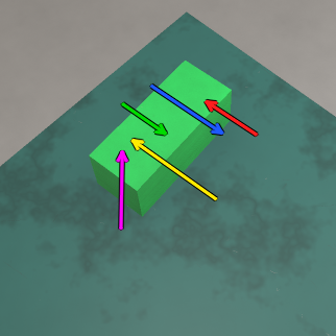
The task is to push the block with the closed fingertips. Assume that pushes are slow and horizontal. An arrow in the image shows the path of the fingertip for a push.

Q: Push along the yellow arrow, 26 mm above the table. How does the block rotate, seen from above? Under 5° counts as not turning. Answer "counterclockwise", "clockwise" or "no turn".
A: clockwise
